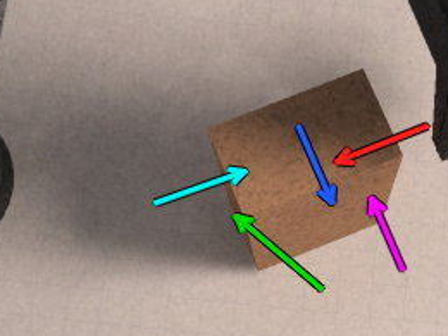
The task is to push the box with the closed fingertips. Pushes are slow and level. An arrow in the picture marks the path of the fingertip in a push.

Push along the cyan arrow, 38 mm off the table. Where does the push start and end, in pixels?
From (155, 202) to (244, 171)

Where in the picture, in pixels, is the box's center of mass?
(304, 181)

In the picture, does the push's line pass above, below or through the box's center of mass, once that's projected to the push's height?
Above it

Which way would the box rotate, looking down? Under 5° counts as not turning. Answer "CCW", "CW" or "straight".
CW
